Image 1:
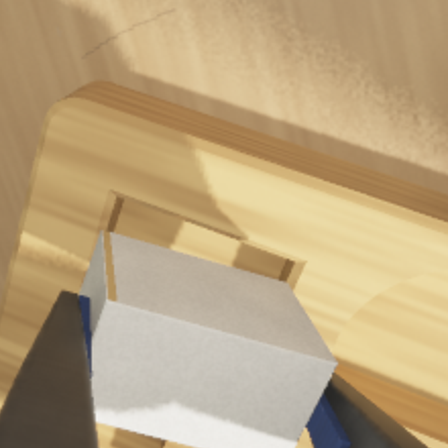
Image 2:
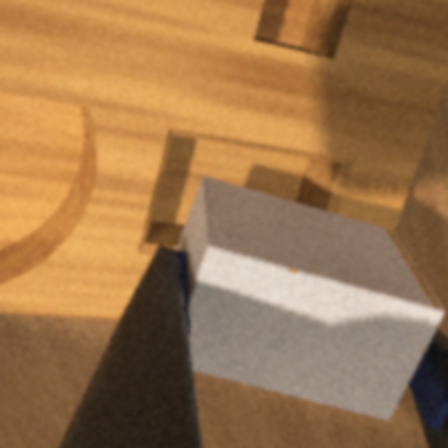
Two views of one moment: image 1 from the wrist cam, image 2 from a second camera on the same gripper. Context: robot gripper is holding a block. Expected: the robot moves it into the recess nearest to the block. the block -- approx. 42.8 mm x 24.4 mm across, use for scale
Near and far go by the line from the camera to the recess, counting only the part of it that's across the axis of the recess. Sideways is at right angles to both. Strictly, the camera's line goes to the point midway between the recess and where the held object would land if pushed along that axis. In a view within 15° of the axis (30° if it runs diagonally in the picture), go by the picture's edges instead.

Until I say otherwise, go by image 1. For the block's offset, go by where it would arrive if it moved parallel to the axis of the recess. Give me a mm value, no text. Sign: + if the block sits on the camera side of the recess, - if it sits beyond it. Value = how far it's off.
3
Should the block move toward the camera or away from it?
away
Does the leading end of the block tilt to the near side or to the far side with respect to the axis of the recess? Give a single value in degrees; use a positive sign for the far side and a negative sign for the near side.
+5.3
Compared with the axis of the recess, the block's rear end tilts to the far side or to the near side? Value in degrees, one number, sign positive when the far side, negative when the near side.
-5.3
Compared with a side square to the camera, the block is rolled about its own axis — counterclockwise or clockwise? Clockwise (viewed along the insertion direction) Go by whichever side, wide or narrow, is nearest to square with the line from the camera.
Clockwise
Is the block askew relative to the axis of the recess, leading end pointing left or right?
Left
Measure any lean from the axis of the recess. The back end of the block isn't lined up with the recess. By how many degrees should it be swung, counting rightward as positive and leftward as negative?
-16.7°
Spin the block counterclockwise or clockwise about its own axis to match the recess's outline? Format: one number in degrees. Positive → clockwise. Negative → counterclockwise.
-2.3
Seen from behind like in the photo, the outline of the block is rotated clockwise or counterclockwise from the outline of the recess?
clockwise
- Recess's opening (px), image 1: (185, 277)
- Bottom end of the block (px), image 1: (176, 303)
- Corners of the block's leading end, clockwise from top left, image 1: (101, 228), (287, 282), (245, 372), (68, 324)
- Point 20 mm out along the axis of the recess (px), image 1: (170, 317)
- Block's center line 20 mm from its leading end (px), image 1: (189, 353)
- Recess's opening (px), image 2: (249, 205)
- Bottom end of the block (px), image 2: (278, 251)
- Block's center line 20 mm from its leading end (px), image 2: (293, 301)
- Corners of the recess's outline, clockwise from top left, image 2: (175, 137), (345, 165), (313, 264), (147, 247)
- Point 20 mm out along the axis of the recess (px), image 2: (285, 241)
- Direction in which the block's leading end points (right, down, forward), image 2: [0.00, -0.35, 0.94]
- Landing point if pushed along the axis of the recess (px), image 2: (245, 217)
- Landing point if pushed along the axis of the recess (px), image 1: (189, 267)
